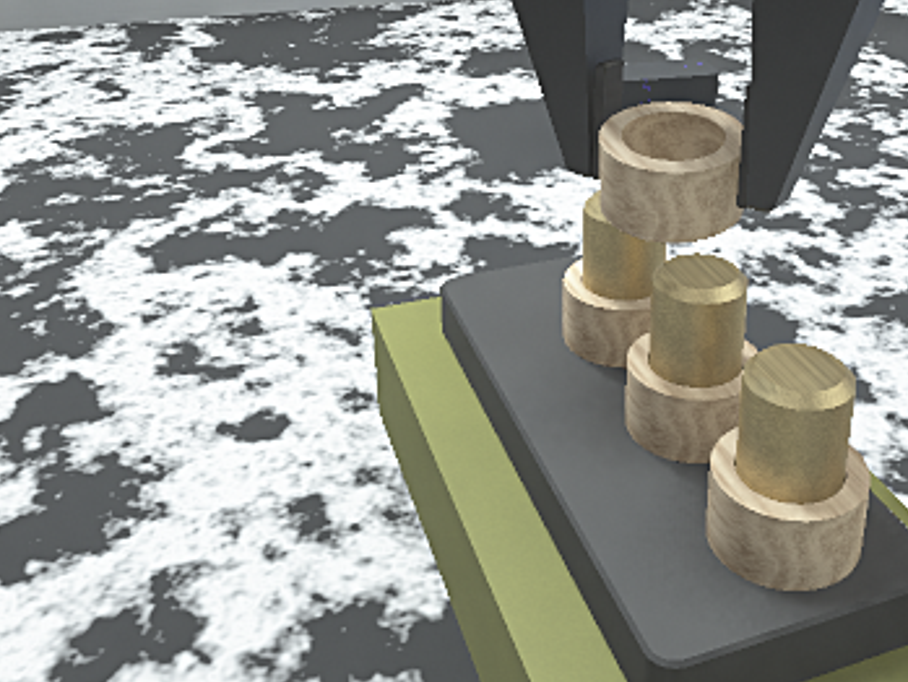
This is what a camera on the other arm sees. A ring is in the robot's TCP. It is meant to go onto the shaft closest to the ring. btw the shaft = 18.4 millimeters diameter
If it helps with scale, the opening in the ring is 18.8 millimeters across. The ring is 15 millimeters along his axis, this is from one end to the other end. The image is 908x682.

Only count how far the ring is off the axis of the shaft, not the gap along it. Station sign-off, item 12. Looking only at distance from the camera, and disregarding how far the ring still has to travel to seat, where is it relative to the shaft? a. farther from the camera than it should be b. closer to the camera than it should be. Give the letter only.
a
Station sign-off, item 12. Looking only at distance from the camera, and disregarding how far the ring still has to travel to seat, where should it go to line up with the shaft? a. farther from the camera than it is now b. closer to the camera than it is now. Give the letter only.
b
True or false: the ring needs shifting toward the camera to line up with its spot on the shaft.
True
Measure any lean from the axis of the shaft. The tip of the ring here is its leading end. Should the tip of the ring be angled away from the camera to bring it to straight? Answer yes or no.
no
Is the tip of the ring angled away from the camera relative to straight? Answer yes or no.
yes
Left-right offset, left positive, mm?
6.1 mm
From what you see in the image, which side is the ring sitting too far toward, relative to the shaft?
The left
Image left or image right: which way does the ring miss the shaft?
Image left
